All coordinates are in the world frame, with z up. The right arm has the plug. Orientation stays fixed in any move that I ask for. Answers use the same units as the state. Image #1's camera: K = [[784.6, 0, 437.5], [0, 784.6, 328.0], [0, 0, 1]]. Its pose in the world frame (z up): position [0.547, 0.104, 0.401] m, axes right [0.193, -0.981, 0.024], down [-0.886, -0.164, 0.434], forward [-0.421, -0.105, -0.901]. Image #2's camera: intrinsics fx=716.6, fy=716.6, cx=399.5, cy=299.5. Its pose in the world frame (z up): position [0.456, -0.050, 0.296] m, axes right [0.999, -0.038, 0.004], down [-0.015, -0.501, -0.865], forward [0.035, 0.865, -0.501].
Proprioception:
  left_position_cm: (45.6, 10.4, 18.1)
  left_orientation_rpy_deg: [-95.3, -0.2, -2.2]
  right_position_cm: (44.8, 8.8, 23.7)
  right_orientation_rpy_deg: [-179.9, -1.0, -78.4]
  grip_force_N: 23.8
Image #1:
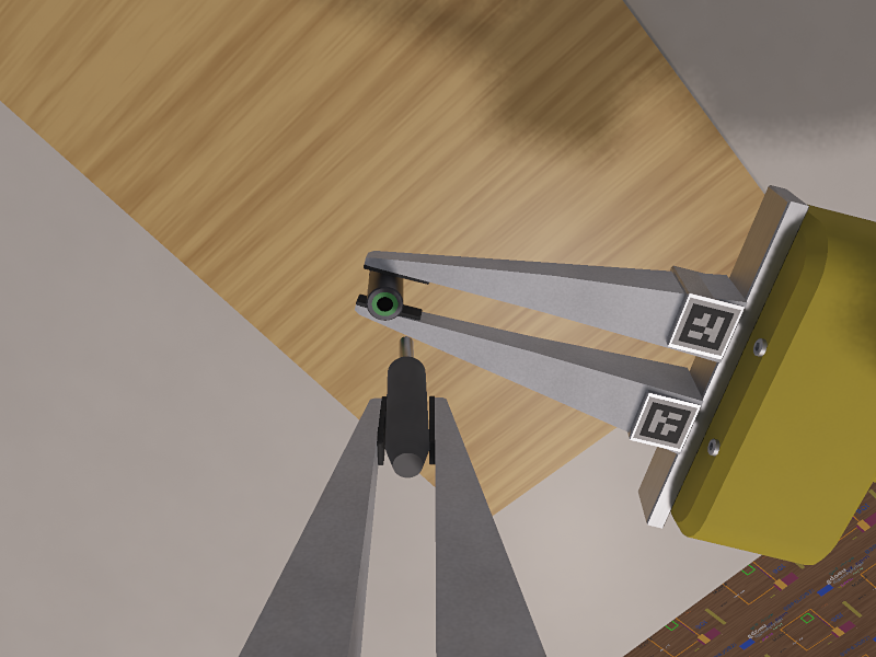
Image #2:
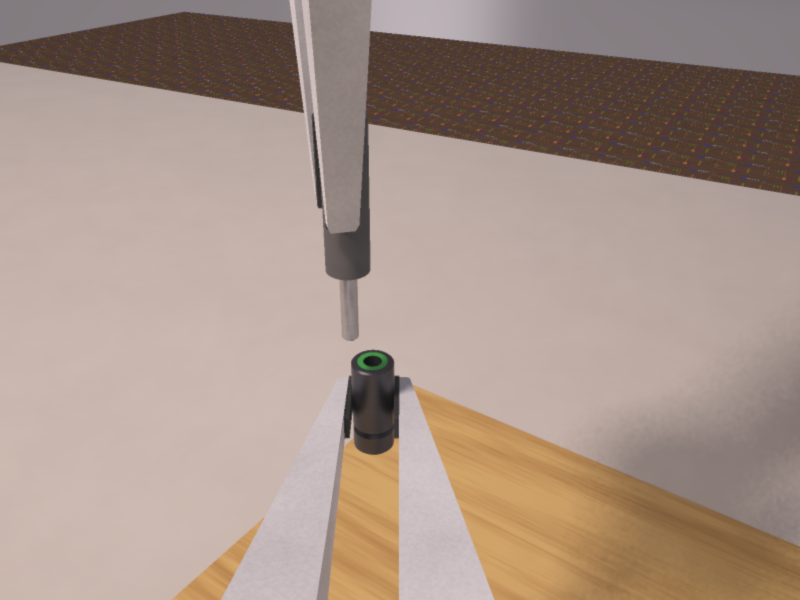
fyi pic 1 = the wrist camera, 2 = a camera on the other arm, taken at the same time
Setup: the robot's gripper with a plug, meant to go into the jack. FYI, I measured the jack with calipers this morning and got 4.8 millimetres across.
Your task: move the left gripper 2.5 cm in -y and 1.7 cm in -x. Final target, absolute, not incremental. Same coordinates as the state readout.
(43.9, 7.9, 18.1)
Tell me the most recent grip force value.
23.8 N
